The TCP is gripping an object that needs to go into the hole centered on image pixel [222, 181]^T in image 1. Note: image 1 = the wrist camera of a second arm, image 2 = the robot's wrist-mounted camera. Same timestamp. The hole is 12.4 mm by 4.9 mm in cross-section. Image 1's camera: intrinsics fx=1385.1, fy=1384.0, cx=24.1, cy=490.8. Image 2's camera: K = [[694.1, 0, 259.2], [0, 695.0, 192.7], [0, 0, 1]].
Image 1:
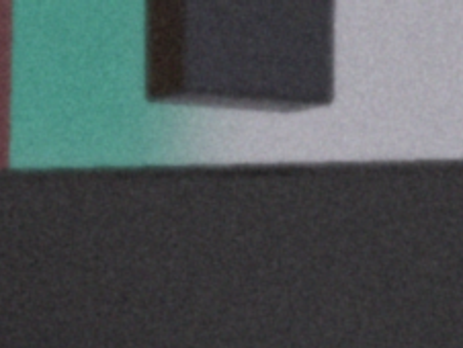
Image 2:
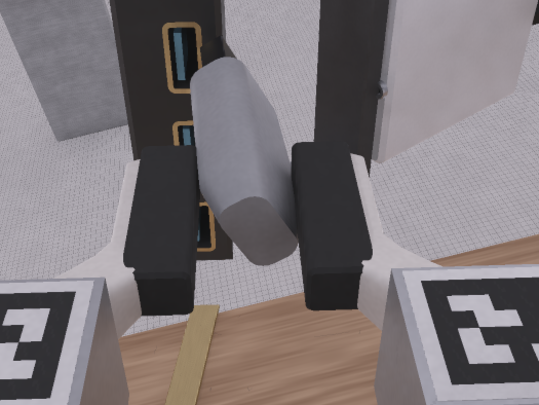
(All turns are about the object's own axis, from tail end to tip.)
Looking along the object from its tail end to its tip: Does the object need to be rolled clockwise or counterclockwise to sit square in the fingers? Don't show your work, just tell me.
clockwise
